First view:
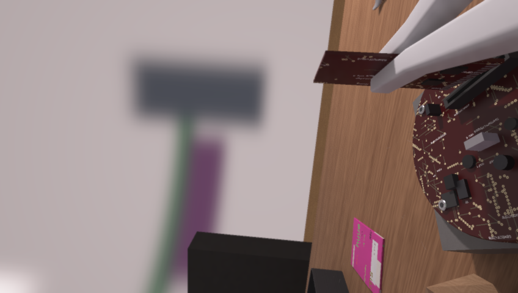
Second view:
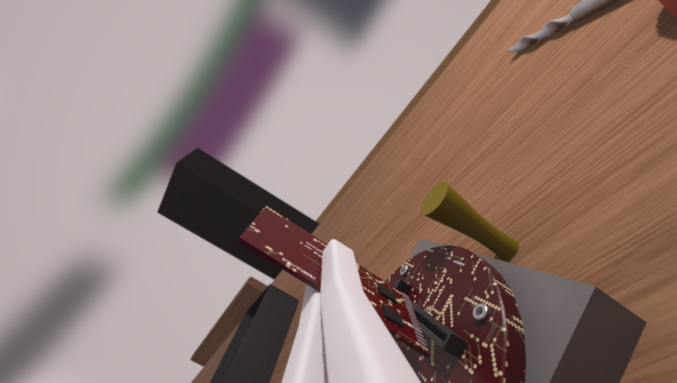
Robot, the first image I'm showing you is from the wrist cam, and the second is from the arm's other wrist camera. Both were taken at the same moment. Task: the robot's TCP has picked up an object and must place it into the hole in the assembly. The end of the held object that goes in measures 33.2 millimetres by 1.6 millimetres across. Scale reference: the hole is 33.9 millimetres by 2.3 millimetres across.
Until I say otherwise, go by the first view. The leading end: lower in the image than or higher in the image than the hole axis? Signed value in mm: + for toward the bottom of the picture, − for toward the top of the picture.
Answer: -2.2

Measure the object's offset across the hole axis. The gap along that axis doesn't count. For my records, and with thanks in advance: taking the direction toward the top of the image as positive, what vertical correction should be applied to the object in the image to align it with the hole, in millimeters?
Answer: -2.2 mm

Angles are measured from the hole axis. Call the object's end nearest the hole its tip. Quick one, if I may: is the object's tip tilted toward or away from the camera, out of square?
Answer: Toward

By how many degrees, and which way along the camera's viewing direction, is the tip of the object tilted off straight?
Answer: 2° toward the camera

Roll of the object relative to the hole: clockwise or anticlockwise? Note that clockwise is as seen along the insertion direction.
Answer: Clockwise

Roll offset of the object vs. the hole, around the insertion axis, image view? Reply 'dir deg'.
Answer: cw 19

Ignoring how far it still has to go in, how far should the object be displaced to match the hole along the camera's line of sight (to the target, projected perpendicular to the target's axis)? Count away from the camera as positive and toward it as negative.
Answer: +4.5 mm

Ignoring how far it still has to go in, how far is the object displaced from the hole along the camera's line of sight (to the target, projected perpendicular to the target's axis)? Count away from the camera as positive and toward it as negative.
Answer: -4.5 mm
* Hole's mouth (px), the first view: (471,81)
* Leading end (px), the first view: (471,76)
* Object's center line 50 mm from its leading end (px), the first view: (360,71)
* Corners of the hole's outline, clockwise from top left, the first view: (446,100), (502,53), (503,57), (447,103)
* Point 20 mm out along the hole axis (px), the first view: (428,79)
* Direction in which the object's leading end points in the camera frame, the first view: [0.99, 0.08, -0.08]
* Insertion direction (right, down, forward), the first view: [1.00, 0.08, -0.04]
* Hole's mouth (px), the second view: (421,319)
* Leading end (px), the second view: (416,322)
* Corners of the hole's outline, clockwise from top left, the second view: (404,302), (446,335), (442,341), (402,307)
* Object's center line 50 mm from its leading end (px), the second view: (302,251)
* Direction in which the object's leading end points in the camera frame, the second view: [0.83, 0.55, 0.12]
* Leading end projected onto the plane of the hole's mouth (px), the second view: (425,327)
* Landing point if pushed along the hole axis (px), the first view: (480,77)
